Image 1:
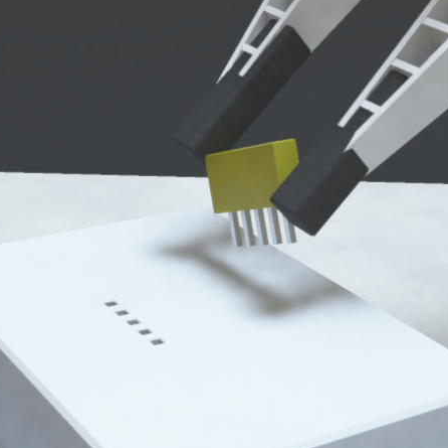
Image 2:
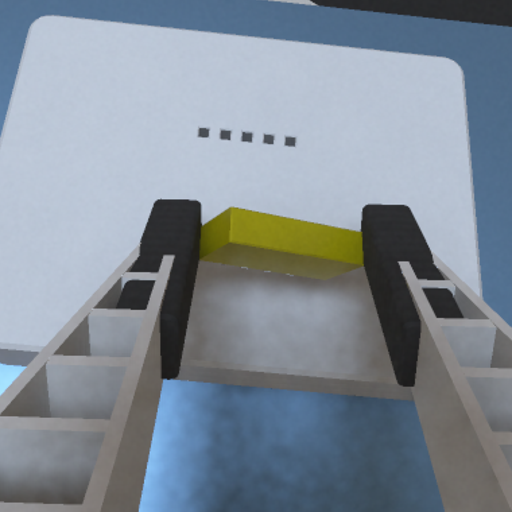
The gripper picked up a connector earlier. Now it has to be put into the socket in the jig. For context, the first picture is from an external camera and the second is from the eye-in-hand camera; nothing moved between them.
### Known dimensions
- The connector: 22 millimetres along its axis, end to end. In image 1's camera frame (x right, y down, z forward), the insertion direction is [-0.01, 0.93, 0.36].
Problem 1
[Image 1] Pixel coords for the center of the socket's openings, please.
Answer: (133, 321)

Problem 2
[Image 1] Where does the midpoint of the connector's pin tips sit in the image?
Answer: (264, 244)

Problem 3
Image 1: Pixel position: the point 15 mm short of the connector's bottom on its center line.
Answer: (252, 177)

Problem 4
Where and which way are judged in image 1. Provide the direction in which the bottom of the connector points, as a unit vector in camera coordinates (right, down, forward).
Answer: [0.17, 0.98, 0.04]

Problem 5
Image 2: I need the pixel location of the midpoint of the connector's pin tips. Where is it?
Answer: (244, 264)

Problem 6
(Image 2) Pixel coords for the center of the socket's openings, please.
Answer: (247, 136)

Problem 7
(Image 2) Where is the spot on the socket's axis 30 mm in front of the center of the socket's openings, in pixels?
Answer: (260, 68)

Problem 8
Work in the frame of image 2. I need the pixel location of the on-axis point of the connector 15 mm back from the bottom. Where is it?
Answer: (281, 246)

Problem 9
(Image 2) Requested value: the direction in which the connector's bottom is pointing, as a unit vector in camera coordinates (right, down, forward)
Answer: [-0.44, 0.37, 0.82]

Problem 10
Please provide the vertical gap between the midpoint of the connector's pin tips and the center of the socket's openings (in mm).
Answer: 10.9

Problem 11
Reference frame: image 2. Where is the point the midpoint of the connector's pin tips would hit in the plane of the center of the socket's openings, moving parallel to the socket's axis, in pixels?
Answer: (240, 277)

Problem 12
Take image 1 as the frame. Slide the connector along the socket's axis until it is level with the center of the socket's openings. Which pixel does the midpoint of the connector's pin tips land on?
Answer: (261, 289)

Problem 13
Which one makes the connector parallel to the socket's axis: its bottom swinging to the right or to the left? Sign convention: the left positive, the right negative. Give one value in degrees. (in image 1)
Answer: 12

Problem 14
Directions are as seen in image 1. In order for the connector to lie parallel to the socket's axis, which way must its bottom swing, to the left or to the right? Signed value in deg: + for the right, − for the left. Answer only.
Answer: -12

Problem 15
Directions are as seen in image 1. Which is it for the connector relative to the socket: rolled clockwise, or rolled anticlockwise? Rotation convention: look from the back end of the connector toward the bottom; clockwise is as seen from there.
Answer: anticlockwise

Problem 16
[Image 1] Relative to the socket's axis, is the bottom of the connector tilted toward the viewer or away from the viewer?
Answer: toward

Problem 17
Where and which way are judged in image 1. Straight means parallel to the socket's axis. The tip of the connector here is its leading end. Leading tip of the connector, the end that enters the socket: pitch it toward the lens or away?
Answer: Away

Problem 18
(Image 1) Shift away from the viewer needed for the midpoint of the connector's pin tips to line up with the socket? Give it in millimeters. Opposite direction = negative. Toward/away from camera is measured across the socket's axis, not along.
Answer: -18.6

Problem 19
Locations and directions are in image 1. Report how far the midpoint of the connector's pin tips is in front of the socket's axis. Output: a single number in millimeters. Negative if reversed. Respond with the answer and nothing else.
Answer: -18.6
